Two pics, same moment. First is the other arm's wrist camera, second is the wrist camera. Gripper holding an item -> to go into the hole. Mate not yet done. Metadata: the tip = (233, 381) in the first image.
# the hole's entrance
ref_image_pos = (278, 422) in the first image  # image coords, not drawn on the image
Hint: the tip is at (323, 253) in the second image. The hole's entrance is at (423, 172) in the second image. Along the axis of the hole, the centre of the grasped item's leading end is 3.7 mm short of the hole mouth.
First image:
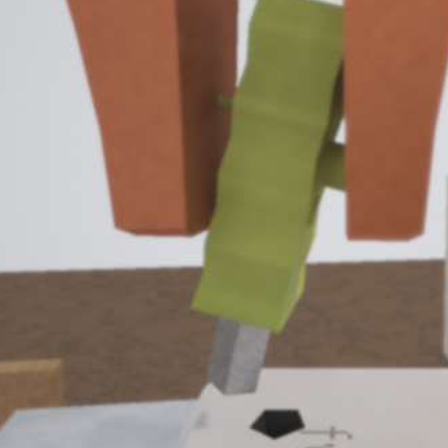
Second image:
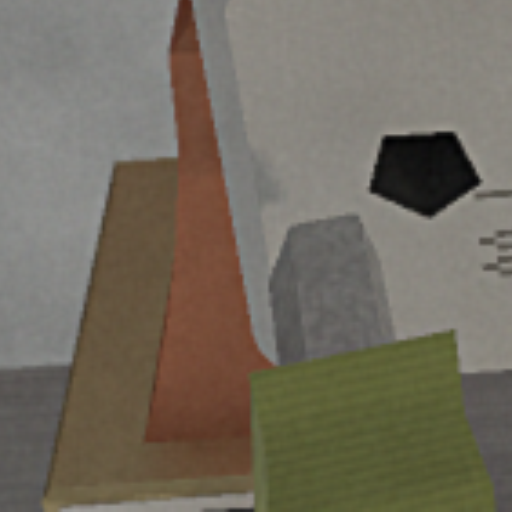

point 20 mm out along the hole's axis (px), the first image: (275, 199)
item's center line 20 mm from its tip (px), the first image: (281, 163)
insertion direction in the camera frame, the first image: [0.00, 0.99, 0.11]
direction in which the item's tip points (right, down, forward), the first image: [-0.23, 0.96, 0.16]
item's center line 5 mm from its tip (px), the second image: (342, 367)
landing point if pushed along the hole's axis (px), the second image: (332, 178)
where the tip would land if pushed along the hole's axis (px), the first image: (234, 422)

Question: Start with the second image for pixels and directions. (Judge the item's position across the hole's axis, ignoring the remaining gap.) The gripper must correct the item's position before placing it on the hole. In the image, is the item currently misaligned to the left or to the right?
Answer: To the left

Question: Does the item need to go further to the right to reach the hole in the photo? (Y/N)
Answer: Y

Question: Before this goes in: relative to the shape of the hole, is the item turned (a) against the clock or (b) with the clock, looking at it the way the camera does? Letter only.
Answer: b

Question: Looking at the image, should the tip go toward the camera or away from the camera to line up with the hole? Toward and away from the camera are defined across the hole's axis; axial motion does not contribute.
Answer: toward

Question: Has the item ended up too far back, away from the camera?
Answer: Yes

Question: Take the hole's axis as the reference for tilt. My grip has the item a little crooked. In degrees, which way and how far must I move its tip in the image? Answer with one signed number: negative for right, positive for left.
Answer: -14°

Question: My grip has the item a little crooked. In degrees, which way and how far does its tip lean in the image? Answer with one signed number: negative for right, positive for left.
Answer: 14°

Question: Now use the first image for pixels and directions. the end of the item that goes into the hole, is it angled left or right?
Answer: left

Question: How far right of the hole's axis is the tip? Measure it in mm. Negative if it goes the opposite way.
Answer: -3.8

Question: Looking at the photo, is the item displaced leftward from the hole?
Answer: Yes
